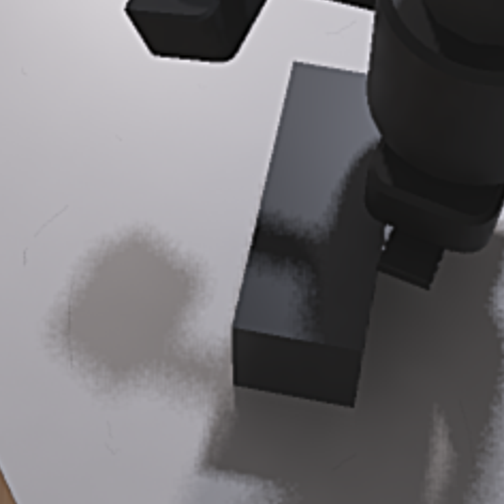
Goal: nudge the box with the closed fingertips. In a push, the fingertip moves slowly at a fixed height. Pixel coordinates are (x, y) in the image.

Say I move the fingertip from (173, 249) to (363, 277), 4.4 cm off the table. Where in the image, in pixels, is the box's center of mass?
(323, 230)

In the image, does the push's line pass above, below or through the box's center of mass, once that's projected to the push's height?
Below it

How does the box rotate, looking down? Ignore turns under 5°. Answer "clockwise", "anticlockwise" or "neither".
anticlockwise
